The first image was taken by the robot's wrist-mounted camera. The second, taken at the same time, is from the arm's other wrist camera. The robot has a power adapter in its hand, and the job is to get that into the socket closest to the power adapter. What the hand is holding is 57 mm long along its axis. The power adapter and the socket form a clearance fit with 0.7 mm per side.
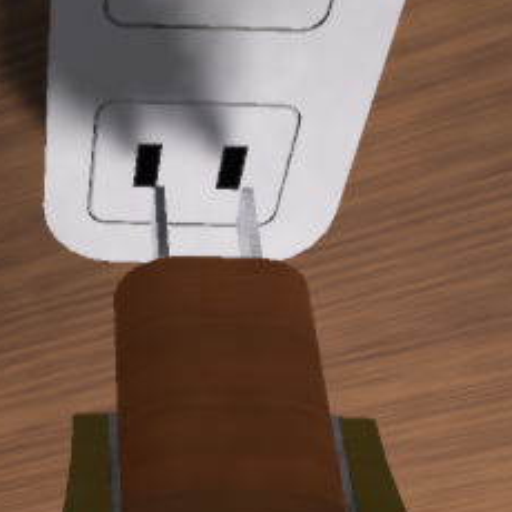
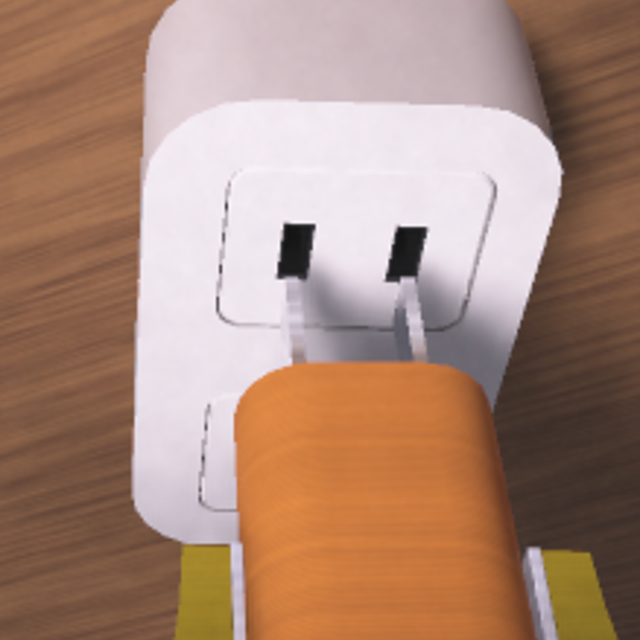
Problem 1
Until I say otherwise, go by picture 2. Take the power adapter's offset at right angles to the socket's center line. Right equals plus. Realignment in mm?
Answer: 1.1 mm

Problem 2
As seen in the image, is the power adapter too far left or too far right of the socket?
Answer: Too far left

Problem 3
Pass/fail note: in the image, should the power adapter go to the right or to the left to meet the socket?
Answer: To the right
